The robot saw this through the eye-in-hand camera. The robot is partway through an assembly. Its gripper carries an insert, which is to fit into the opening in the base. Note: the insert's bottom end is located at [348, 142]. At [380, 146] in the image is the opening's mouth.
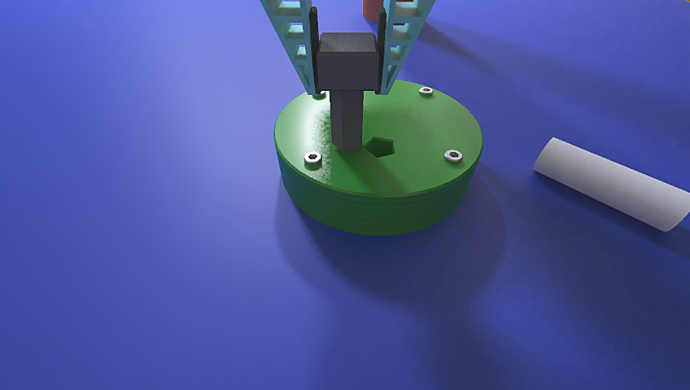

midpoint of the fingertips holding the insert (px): [348, 90]
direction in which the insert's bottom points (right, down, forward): [-0.01, 0.70, 0.71]
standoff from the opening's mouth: 1.8 mm
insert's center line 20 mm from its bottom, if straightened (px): [348, 94]
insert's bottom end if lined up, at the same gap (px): [381, 143]
